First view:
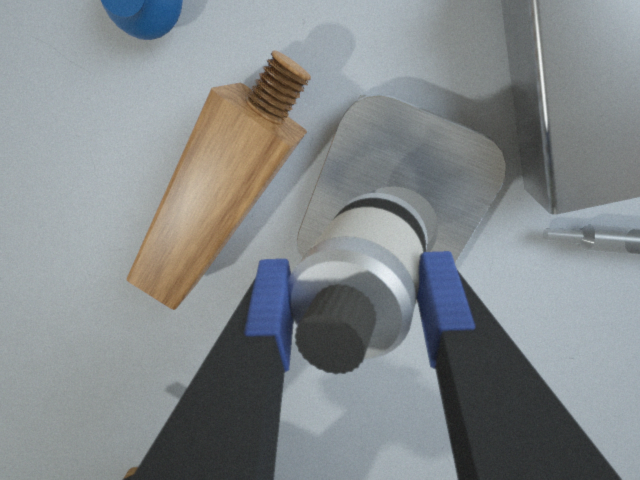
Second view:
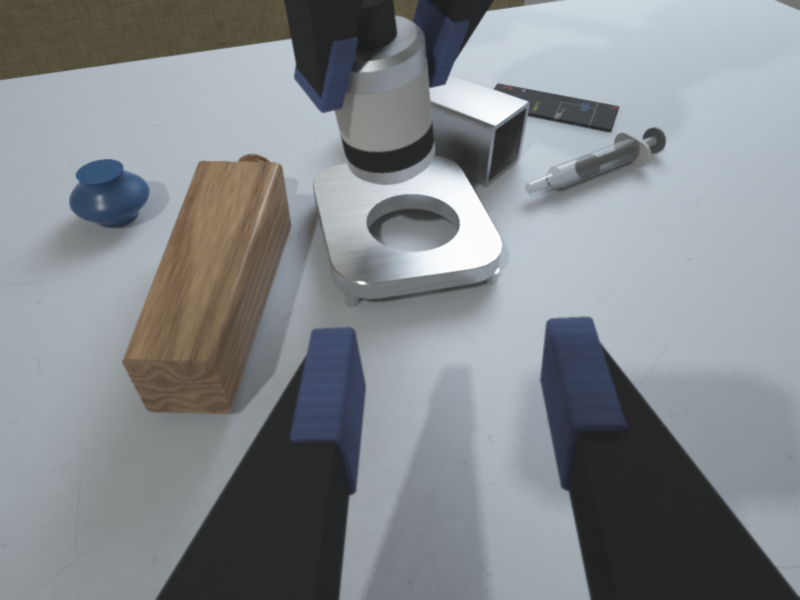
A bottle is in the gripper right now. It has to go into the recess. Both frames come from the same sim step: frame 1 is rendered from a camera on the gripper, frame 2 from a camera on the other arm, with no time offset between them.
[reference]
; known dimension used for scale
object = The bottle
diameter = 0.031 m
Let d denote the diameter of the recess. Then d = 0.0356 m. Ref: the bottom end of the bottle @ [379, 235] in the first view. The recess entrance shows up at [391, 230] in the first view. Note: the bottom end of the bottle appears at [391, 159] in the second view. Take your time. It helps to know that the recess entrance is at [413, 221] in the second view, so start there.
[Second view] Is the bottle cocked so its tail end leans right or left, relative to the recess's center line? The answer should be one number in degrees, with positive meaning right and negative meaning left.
-8
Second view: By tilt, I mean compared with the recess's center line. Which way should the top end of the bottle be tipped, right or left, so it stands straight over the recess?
It should be tipped right.
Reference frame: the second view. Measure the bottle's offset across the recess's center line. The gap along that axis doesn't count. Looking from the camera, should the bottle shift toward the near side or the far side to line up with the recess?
Near side
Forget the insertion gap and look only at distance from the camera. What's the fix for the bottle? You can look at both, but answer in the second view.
Move it toward the camera.
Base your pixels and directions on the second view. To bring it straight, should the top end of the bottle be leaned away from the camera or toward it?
Lean it 6 degrees away from the camera.
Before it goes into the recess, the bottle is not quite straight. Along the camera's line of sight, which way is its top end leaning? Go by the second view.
Toward the camera
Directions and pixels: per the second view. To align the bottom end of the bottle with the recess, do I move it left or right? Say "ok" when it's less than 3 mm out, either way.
Right
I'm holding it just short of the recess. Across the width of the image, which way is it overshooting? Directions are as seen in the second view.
To the left.
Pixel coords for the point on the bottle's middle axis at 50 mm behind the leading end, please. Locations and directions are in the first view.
[337, 326]
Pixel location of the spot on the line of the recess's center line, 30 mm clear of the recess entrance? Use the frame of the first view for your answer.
[392, 266]
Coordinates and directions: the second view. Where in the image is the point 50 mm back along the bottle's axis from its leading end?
[368, 18]
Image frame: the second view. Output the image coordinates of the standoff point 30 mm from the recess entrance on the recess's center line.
[415, 150]
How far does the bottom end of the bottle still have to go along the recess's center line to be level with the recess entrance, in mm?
23.9 mm
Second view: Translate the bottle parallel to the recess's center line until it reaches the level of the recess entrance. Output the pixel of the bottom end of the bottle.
[391, 214]
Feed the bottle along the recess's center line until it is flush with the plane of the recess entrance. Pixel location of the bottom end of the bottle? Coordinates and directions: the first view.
[380, 210]
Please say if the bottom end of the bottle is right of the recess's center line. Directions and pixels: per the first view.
No
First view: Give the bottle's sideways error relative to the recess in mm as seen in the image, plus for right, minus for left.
-4.1 mm
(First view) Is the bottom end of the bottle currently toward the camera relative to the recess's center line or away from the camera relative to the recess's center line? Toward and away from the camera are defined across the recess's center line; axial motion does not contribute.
Toward
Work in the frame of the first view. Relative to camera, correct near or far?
Far
